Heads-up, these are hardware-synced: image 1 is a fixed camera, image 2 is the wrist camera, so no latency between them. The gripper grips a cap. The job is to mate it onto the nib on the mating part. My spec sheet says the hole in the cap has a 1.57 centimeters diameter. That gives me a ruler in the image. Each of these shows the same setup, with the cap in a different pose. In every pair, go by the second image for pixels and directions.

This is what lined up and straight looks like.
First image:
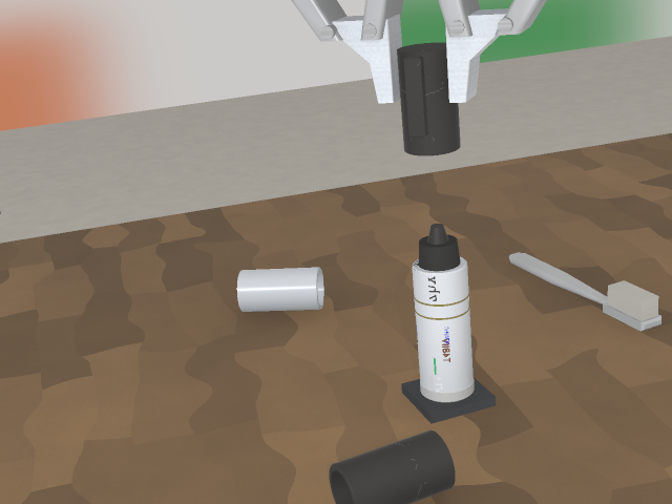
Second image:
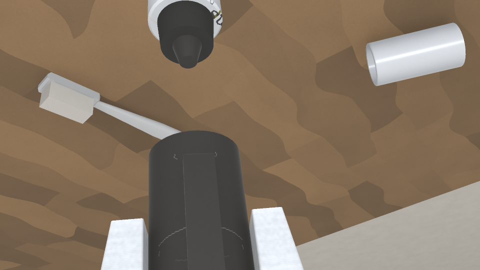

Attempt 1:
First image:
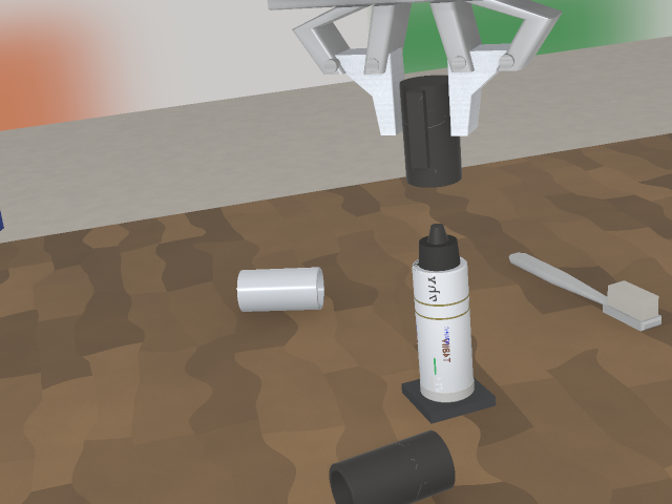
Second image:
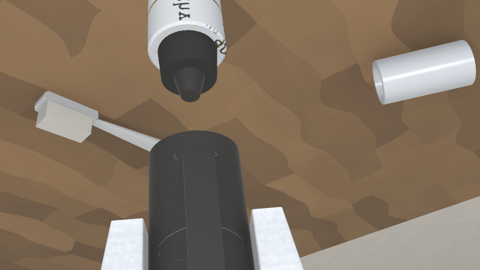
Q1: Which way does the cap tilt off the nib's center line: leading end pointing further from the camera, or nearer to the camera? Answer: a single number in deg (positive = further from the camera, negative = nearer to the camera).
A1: 0.0
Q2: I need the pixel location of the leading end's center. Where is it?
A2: [194, 156]
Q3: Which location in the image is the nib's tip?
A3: [190, 96]
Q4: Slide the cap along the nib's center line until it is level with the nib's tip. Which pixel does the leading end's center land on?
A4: [190, 96]
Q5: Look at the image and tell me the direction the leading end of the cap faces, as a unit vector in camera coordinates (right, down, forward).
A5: [-0.11, -0.81, 0.58]

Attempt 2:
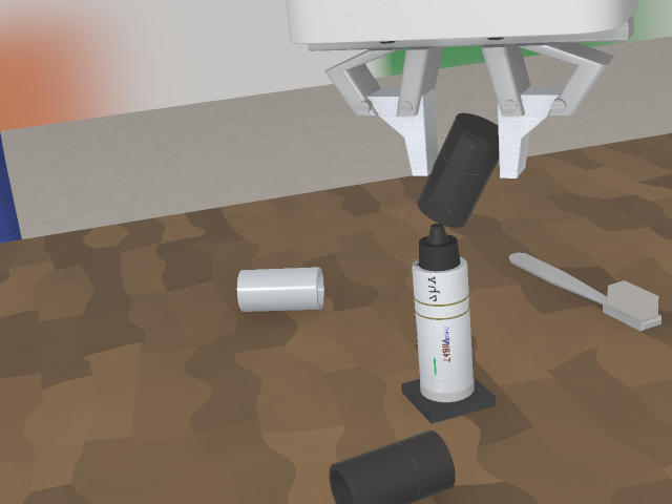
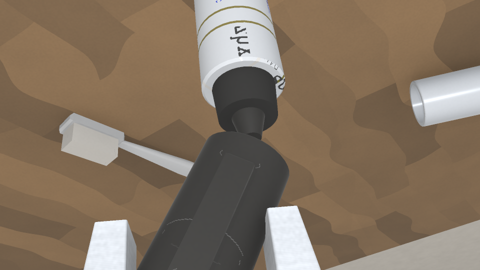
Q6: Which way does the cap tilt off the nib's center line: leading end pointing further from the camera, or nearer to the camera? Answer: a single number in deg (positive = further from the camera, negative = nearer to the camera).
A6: 4.3
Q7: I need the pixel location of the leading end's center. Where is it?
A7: [246, 160]
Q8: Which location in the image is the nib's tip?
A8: [251, 138]
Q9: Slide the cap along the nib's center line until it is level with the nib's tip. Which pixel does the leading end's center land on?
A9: [244, 143]
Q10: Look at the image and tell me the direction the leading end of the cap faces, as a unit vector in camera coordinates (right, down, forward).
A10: [0.37, -0.75, 0.56]
